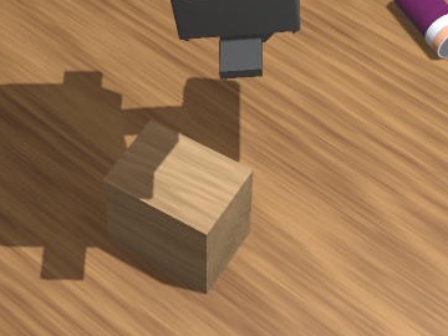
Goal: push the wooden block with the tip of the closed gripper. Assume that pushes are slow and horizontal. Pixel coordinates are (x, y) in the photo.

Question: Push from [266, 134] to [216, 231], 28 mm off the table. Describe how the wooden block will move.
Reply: It slides, and turns clockwise by about 60° (seen from above).
